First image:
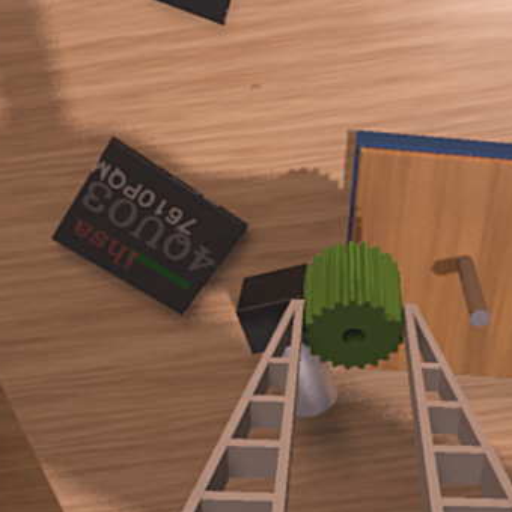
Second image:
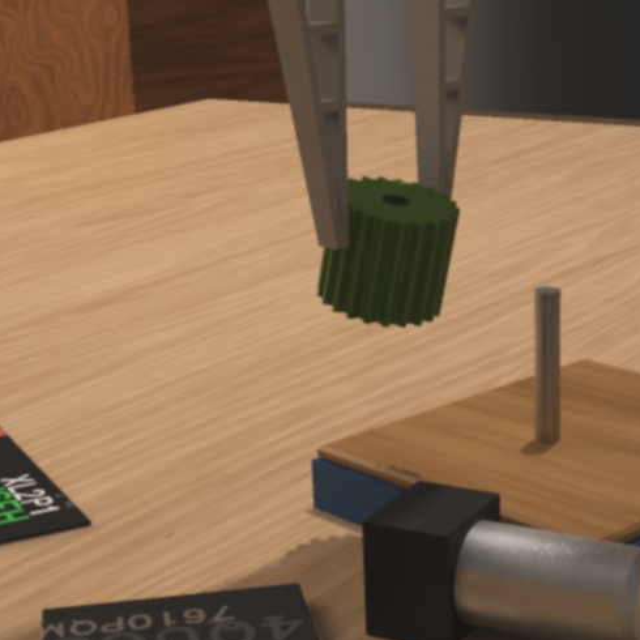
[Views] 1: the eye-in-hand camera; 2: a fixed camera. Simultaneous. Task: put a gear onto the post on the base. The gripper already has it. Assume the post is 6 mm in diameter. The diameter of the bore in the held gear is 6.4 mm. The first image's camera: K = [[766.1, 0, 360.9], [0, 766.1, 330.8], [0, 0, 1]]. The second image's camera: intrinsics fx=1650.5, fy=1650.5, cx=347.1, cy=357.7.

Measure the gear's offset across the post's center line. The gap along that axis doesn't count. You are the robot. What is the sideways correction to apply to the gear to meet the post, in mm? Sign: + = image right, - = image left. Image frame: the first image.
+35.5 mm

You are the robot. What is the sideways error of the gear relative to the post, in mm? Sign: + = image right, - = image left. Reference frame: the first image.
-35.5 mm

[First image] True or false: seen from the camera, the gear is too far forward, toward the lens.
True

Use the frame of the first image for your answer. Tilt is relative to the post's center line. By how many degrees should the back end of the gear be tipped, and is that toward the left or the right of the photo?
2°, toward the right.

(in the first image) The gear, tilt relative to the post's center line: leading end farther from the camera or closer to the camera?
Closer
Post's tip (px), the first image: (480, 318)
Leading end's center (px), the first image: (352, 277)
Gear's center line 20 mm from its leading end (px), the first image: (353, 327)
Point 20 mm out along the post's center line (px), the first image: (490, 355)
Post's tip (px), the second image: (547, 289)
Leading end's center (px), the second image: (379, 300)
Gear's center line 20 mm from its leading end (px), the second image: (393, 215)
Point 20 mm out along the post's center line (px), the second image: (547, 203)
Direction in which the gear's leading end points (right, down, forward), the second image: [-0.15, 0.89, 0.44]
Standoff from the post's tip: 3.5 mm
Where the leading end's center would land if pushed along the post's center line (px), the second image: (379, 315)
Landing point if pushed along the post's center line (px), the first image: (352, 271)

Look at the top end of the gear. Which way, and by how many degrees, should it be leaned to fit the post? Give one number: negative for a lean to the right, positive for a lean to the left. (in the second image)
+11°

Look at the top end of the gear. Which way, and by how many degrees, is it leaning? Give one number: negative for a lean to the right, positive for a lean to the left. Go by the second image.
-11°
